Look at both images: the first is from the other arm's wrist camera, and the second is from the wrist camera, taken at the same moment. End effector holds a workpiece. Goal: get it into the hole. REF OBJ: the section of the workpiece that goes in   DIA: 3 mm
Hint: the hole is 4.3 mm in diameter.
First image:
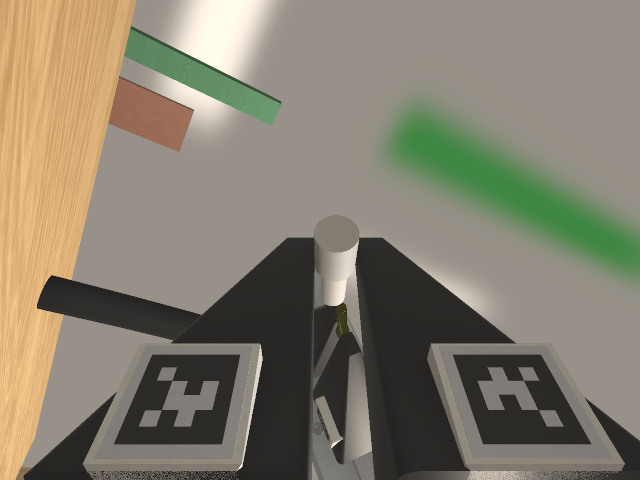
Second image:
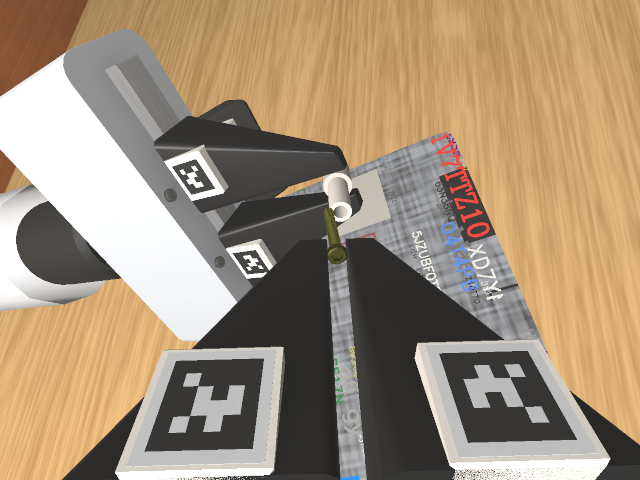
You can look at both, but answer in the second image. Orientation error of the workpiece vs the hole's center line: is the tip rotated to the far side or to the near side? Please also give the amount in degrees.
far side, 5.0°
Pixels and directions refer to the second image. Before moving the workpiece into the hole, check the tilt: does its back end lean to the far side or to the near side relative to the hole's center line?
near side
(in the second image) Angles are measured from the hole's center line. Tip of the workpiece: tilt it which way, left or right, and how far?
3.4° to the right
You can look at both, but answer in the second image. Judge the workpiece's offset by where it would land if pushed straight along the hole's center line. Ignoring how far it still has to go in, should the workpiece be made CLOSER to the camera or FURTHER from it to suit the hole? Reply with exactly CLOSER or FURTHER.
FURTHER
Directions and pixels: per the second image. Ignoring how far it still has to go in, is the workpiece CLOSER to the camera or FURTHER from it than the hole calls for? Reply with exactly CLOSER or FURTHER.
CLOSER
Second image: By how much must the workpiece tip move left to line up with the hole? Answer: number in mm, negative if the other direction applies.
-3.6
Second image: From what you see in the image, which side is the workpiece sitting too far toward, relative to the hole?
The left
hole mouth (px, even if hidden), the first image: [332, 295]
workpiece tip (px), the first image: [341, 307]
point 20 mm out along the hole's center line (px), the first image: [331, 321]
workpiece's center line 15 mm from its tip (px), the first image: [342, 323]
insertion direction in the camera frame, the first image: [0.00, -0.56, -0.83]
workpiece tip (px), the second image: [328, 211]
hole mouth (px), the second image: [340, 211]
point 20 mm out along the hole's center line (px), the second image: [345, 250]
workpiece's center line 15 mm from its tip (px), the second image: [333, 235]
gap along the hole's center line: 1.6 mm
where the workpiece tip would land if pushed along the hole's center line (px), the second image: [328, 209]
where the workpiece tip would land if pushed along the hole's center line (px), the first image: [341, 304]
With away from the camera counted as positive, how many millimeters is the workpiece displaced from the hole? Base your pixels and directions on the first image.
-2.7 mm
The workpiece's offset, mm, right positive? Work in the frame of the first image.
2.7 mm
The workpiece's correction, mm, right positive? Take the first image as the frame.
-2.7 mm
